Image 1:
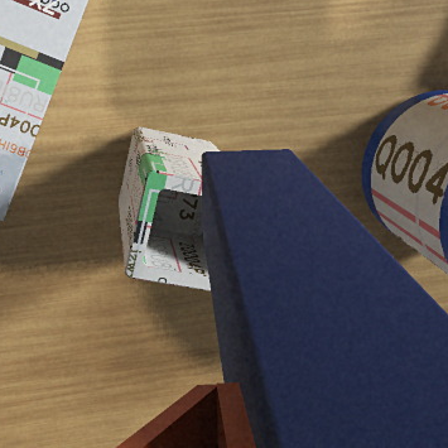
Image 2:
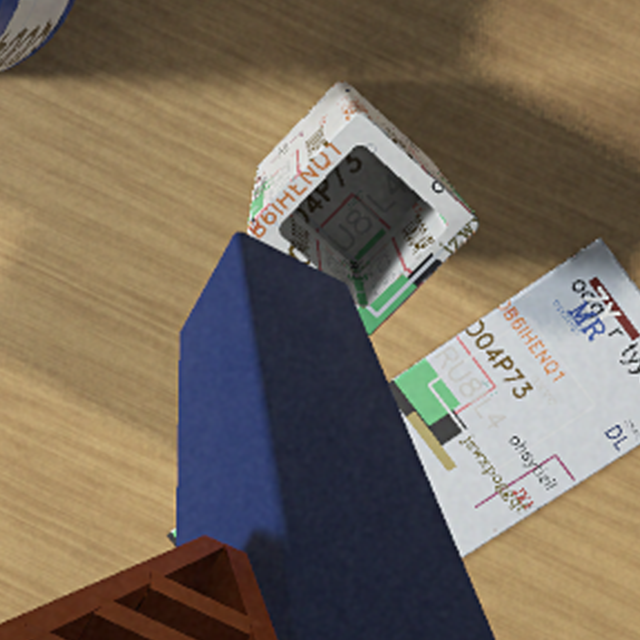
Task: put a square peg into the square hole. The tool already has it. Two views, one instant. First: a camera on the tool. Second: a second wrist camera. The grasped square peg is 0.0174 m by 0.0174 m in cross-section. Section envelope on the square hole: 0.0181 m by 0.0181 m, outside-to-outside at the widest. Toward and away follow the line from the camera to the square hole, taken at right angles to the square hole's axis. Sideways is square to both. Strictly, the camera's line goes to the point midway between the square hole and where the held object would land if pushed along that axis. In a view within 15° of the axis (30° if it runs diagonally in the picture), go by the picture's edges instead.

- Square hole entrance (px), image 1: (190, 234)
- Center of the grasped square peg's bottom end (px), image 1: (247, 195)
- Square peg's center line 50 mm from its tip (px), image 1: (296, 305)
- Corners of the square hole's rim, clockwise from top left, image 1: (159, 187), (239, 202), (220, 278), (142, 265)
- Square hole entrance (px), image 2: (362, 227)
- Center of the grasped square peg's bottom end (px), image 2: (263, 312)
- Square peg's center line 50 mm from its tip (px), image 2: (298, 500)
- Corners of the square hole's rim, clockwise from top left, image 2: (360, 140), (451, 224), (364, 311), (274, 229)
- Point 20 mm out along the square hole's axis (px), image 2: (371, 258)
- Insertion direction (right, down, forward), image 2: [0.11, -0.18, 0.98]
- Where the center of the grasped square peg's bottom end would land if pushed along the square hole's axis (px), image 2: (266, 277)
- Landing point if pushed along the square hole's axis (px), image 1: (228, 172)
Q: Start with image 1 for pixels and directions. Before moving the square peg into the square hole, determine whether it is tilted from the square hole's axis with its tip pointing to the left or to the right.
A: Right
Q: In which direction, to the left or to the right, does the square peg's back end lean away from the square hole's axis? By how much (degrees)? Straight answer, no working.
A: Left, 5 degrees
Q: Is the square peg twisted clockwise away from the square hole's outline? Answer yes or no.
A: No
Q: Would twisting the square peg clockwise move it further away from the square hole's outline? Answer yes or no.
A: No
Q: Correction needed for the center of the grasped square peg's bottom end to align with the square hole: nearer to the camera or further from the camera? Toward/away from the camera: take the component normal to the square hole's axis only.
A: Further
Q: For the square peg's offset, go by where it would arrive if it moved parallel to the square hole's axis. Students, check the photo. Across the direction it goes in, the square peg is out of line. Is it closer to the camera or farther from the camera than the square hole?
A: Closer
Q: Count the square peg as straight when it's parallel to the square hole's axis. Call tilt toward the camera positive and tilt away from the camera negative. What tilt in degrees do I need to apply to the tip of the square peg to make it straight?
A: +4°
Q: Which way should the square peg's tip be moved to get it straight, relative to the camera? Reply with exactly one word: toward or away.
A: toward
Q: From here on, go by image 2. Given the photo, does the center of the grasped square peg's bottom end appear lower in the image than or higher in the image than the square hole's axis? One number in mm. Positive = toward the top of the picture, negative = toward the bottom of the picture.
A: -8.1
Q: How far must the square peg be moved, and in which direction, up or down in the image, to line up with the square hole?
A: 8.1 mm up
